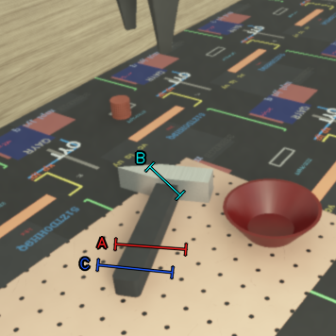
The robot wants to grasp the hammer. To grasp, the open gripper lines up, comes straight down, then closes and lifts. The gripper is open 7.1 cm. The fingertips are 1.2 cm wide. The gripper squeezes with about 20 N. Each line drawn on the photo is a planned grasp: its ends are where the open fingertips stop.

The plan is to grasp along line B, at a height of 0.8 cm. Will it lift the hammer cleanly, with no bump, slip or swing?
No
